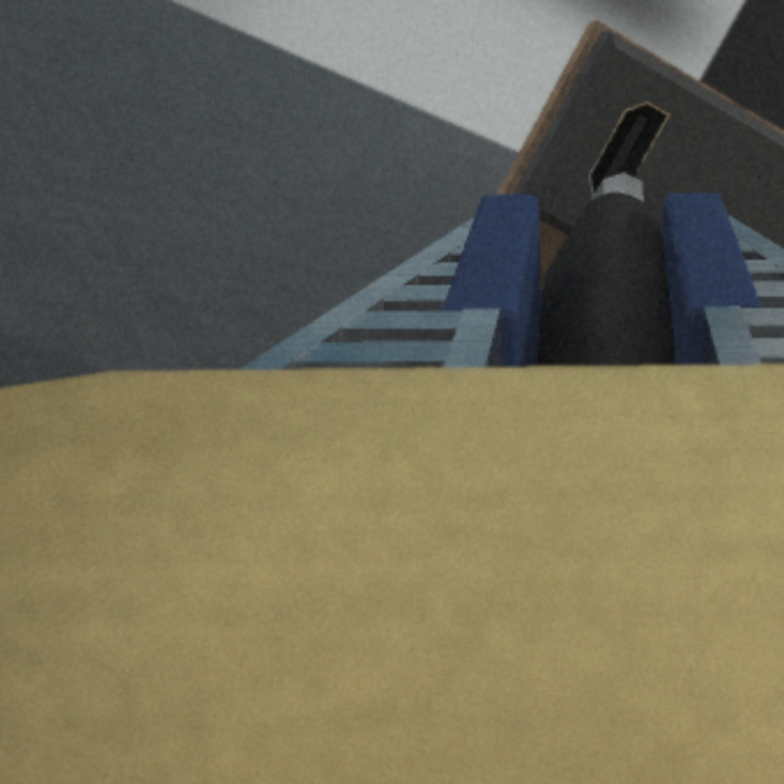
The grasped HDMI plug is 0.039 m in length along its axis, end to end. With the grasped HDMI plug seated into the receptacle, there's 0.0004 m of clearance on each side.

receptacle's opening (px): (624, 153)
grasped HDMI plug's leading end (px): (600, 214)
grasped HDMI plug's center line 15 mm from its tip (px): (601, 281)
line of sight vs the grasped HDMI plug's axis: 31 deg

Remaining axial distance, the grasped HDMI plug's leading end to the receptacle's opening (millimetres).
Unclear when looking along the axis: probably 0 to 11 mm. A look from the side would help.
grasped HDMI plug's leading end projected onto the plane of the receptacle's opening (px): (593, 203)

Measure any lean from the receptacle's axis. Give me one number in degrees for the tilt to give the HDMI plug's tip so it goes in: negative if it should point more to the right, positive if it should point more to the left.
+6°

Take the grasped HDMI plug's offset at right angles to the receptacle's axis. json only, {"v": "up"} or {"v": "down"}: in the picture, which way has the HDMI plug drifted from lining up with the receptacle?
{"v": "down"}

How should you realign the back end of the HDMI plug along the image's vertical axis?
Tilt it up

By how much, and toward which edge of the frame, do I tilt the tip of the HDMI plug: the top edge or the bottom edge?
20° toward the bottom edge
